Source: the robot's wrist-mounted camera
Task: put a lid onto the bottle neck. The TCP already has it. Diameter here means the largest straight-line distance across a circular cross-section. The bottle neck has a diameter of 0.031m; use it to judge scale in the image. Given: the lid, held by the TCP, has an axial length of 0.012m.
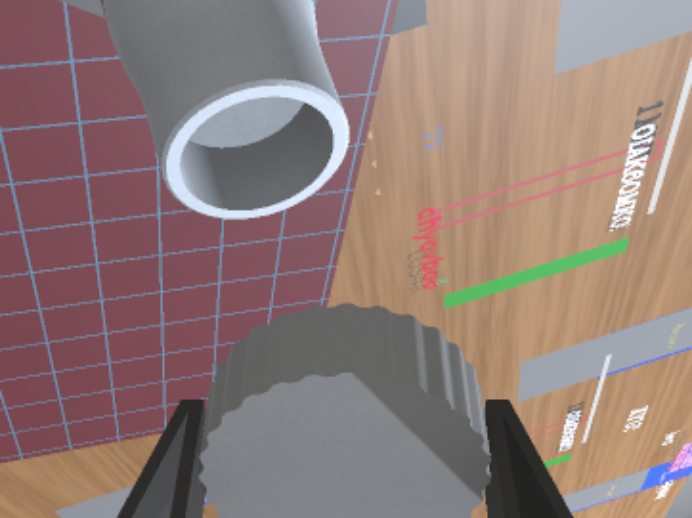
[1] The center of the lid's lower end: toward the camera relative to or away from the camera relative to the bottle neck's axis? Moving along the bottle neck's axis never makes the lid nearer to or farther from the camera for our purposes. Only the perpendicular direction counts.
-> toward
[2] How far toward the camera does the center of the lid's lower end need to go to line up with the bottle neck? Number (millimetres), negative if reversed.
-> -4.0
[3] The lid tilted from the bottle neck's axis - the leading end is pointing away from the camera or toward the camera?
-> away
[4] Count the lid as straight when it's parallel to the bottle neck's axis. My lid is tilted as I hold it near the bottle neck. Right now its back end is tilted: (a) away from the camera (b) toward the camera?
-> b
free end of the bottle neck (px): (258, 157)
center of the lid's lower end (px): (345, 409)
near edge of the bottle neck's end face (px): (236, 92)
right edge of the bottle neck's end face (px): (345, 128)
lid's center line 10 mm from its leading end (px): (345, 464)
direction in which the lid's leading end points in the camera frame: [0.00, -0.72, 0.69]
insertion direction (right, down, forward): [-0.28, -0.87, 0.41]
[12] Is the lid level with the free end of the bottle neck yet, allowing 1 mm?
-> no
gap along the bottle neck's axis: 49.3 mm
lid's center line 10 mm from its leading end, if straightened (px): (366, 474)
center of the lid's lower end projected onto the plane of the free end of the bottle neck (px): (256, 139)
